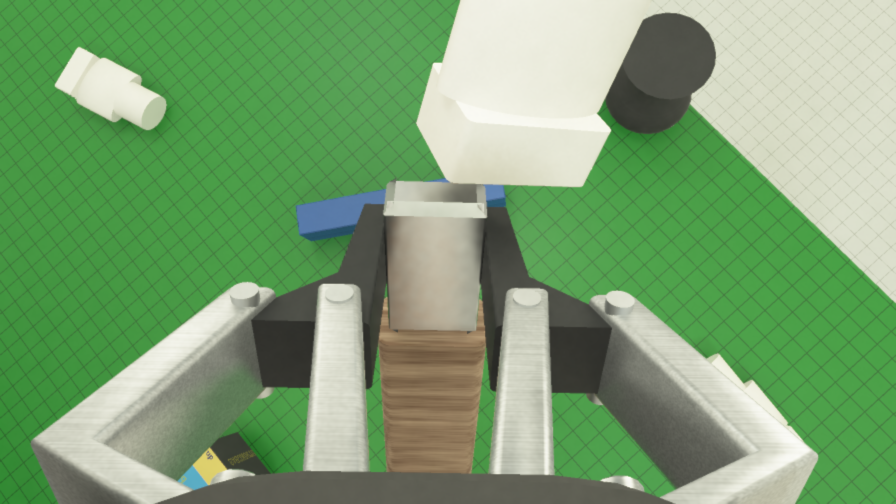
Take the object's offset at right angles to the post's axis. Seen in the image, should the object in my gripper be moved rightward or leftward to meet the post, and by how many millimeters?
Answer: Leftward, 12 mm
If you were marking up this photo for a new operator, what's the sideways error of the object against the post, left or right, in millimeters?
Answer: Right, 12 mm
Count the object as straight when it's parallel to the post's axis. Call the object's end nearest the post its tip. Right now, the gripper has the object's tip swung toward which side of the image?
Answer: Left
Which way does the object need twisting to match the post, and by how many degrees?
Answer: Clockwise, 19°
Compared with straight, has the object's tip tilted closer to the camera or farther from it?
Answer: Closer to the camera.
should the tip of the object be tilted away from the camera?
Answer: yes
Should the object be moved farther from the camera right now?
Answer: No
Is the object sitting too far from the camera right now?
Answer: Yes
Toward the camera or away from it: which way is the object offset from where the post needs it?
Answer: Away
